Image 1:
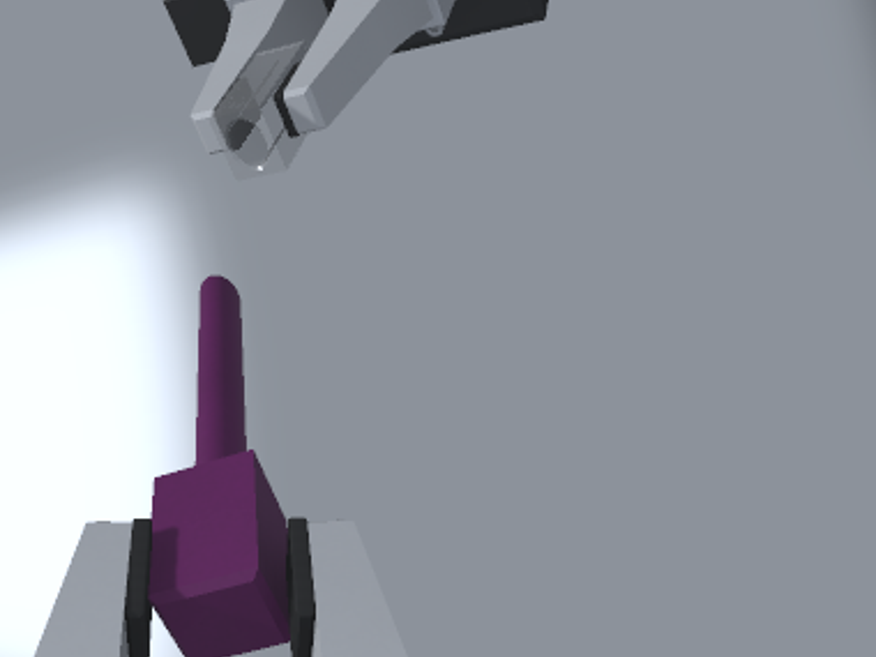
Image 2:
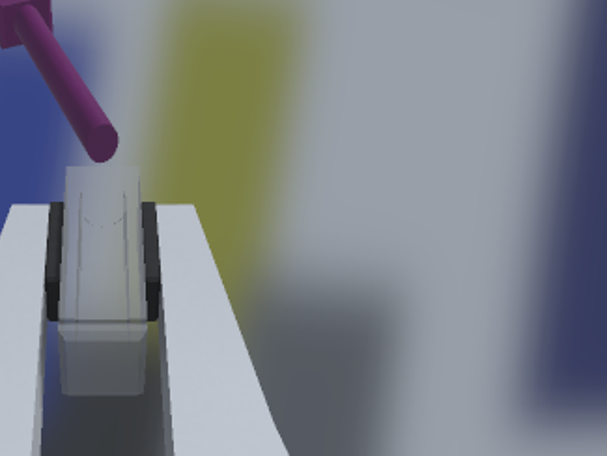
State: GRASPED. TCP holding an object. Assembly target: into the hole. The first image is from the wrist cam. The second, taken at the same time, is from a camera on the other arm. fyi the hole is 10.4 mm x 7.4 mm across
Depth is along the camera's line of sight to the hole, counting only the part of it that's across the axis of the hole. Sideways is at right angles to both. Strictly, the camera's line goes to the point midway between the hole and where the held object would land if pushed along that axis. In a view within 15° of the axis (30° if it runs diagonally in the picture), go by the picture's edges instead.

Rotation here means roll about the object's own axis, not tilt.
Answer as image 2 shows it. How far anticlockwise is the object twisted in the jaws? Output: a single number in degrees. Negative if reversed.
-20

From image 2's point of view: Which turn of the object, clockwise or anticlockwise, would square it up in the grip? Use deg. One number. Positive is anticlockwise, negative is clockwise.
+20

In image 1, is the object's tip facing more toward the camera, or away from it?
away

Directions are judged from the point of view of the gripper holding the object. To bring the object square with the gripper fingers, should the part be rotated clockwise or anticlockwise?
clockwise
